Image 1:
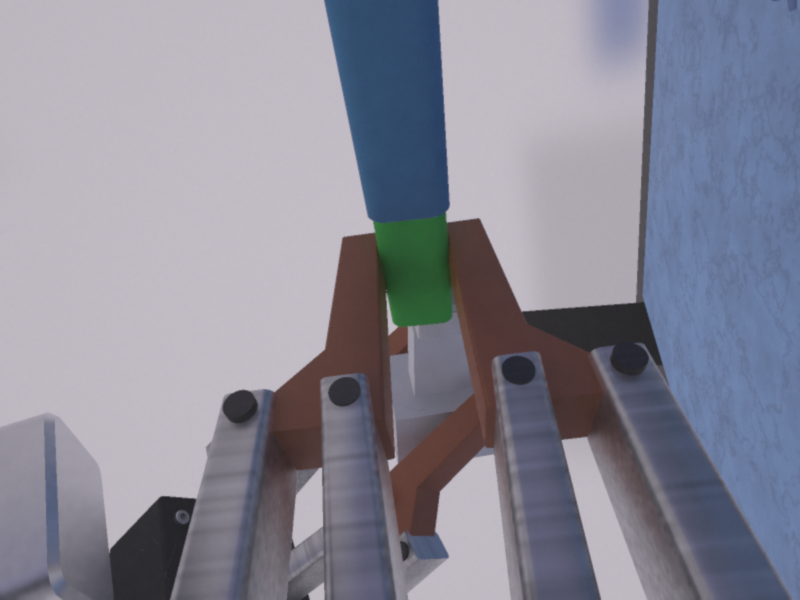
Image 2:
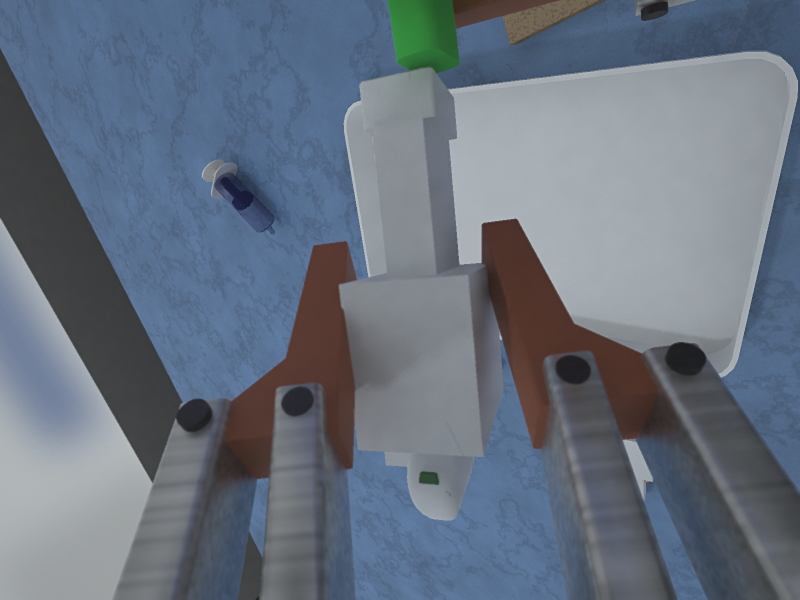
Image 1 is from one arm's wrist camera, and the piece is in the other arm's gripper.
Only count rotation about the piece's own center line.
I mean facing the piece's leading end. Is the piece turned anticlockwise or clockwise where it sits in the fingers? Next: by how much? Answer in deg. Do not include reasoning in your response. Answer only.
Clockwise, 16°
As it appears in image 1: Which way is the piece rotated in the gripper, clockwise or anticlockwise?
Clockwise
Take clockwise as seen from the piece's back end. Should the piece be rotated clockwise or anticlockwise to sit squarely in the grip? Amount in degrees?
Clockwise, 16°
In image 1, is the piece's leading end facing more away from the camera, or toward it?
Toward
